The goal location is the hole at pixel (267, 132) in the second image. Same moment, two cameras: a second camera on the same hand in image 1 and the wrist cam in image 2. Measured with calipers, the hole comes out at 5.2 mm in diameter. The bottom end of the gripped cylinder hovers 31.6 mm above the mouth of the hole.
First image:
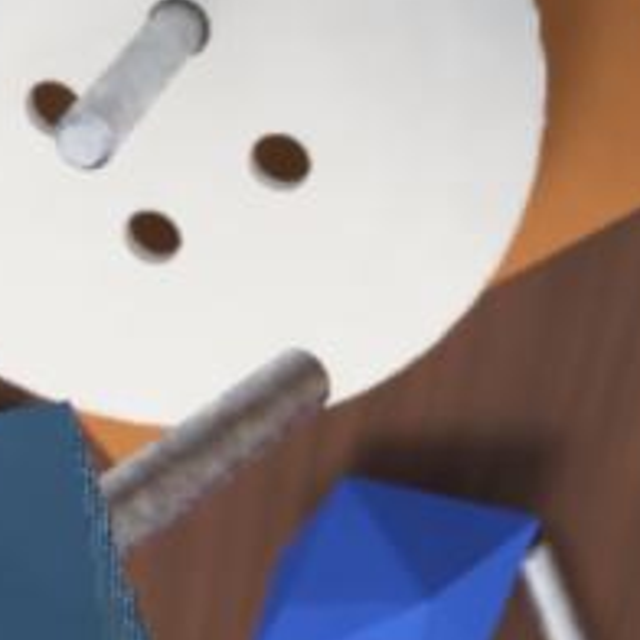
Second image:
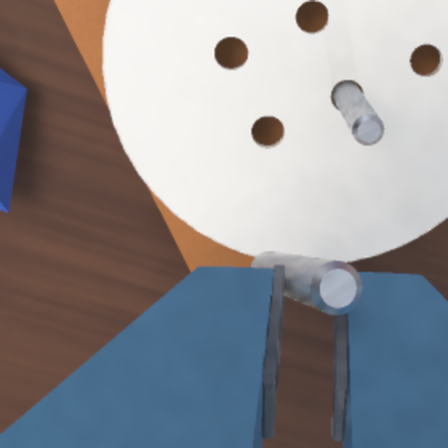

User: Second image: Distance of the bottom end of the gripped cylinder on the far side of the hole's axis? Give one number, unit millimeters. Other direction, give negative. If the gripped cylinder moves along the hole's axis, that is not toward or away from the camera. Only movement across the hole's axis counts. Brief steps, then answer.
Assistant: The second image: tip at (267, 268), hole at (267, 132)
The first image: tip at (308, 374), hole at (279, 162)
Let g be the gap along the axis, d the offset away from the second image's camera, and s the offset to the right in the second image
s ≈ -2.0 mm
In the second image it looks 16.3 mm out along the axis: 0.24 g + 0.97 d + 0.03 s = 16.3
In the first image it looks 10.6 mm out along the axis: 0.47 g - 0.61 d - 0.63 s = 10.6
Solving: g = 31.6 mm, d = 9.0 mm
Final answer: +9.0
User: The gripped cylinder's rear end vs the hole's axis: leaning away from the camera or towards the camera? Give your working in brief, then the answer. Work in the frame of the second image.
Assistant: Tip at (267, 268)
30 mm back along its center line: (318, 282)
If it were straight, that would be at (278, 403)
The difference has a component of 103.3 px towards the camera
At about 10.66 px/mm, that's 103.3 / 10.66 = 9.7 mm
Its rear end leans asin(9.7 / 30) = 19° that way, so its tip points away from the camera
Final answer: Towards
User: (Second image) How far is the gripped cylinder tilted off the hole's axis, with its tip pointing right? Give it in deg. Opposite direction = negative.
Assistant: -9
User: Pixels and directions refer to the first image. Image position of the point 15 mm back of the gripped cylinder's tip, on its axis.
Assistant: (157, 484)
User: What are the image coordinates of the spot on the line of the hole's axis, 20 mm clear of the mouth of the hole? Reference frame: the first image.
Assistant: (212, 282)
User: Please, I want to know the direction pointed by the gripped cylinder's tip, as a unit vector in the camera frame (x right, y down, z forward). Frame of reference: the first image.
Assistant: [0.63, -0.30, 0.71]
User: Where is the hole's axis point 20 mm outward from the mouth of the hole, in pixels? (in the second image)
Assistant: (272, 168)
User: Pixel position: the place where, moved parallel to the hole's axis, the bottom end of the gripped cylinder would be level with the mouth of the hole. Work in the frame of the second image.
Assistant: (261, 189)
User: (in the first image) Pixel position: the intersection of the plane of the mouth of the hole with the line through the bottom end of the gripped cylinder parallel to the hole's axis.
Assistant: (395, 163)
